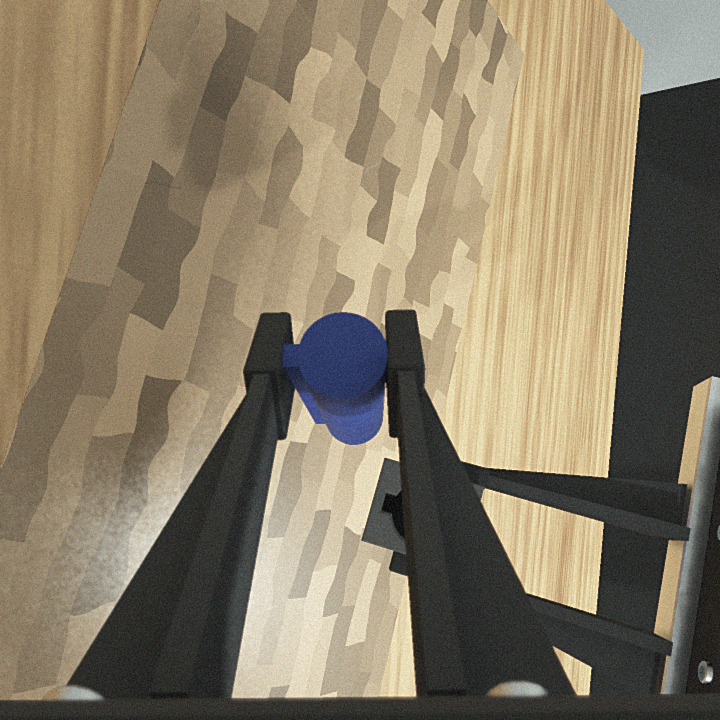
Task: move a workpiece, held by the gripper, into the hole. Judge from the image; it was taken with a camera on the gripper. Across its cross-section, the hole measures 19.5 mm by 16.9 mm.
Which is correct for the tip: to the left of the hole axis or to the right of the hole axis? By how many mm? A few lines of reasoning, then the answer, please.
Tip at (354, 415), hole at (423, 513)
Gap along the axis ≈ 1.4 mm
Pushed straight in, it lands at (354, 416)
Its miss has a component of 68.0 px to the left
Scale that way ≈ 3.65 px/mm
Offset = 68.0 / 3.65 = 18.6 mm
So: 18.6 mm left
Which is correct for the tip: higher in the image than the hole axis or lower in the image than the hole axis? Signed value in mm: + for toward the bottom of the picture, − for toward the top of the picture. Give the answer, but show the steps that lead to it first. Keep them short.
Tip at (354, 415), hole at (423, 513)
Gap along the axis ≈ 1.4 mm
Pushed straight in, it lands at (354, 416)
Its miss has a component of 96.8 px toward the top of the picture
Scale that way ≈ 3.7 px/mm
Offset = 96.8 / 3.7 = 26.2 mm
So: -26.2
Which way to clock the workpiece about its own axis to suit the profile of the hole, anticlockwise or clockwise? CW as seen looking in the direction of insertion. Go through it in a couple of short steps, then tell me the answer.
Across its tip, its midline runs from (320, 416) to (387, 415)
Matched to the hole, that would run from (321, 406) to (386, 425)
So it's rolled about 17° anticlockwise
So: clockwise
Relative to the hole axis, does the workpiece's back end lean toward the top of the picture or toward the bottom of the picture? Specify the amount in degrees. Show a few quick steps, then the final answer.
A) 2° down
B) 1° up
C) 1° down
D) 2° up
Tip at (354, 415)
50 mm back along its center line: (345, 369)
If it were straight, that would be at (345, 376)
The difference has a component of 7.6 px toward the top of the picture
At about 4.98 px/mm, that's 7.6 / 4.98 = 1.5 mm
Its back end leans asin(1.5 / 50) = 2° that way, so its tip points toward the bottom of the picture
So: D
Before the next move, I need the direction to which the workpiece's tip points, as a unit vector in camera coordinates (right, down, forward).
[0.02, 0.27, 0.96]
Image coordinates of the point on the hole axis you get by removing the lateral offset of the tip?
(423, 513)
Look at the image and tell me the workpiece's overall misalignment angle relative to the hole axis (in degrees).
2
